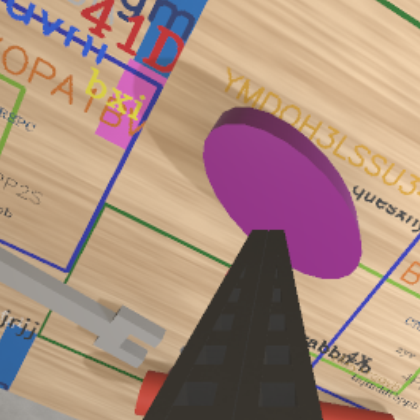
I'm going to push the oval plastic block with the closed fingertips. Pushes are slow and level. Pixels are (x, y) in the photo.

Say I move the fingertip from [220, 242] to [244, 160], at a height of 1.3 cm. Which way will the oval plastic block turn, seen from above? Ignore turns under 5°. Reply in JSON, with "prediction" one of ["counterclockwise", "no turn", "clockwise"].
{"prediction": "clockwise"}
